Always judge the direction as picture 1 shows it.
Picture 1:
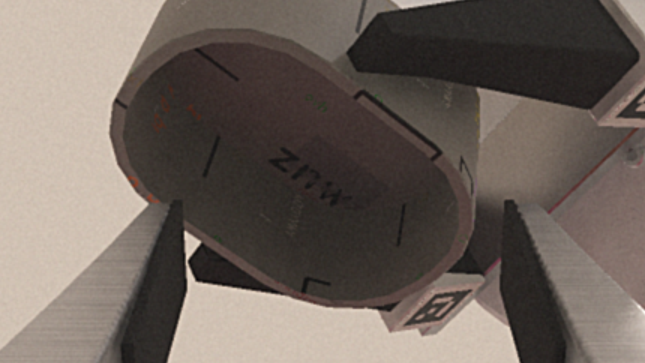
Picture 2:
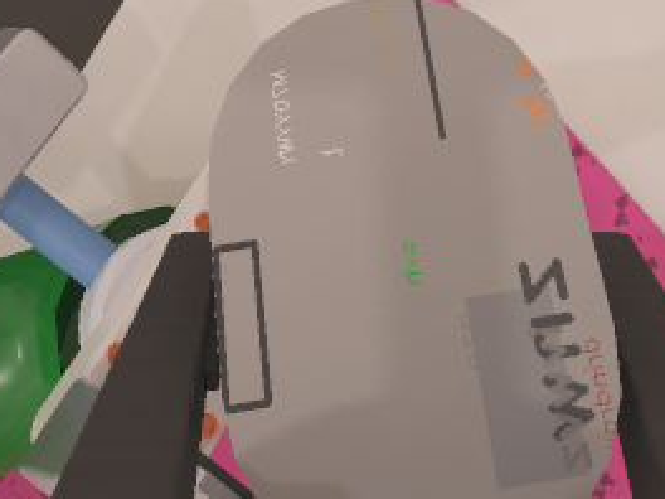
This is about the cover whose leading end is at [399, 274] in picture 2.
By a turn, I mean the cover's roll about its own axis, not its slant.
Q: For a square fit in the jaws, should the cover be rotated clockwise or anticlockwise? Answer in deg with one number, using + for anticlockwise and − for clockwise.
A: 8.1

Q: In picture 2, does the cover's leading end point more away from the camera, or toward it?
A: away

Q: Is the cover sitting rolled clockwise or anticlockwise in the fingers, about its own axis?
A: clockwise
